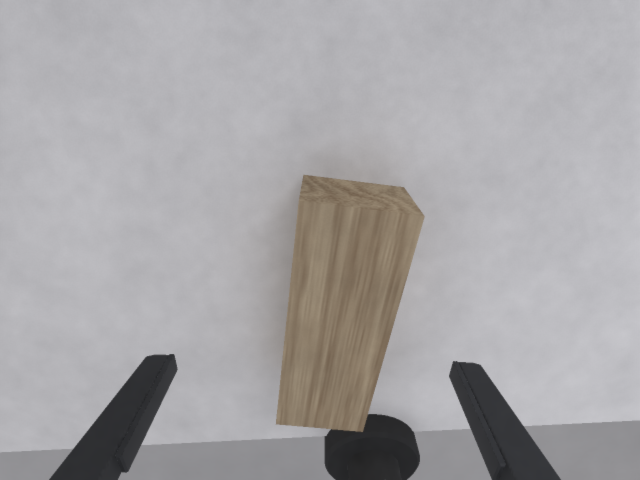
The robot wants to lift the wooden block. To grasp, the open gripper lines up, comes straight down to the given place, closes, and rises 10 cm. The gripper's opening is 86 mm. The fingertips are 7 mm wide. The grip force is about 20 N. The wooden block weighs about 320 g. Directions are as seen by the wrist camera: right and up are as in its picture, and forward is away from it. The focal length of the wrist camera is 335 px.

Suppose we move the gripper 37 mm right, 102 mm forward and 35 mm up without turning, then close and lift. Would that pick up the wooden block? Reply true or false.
false

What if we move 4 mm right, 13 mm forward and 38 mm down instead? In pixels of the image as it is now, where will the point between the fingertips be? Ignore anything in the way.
(326, 459)

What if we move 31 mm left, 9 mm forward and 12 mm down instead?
(224, 389)

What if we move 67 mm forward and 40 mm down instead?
(316, 393)

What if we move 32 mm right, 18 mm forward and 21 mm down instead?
(402, 403)

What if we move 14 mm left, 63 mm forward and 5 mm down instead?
(288, 328)

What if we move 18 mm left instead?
(257, 364)

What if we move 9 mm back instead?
(313, 376)

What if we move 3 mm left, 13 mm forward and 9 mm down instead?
(306, 375)
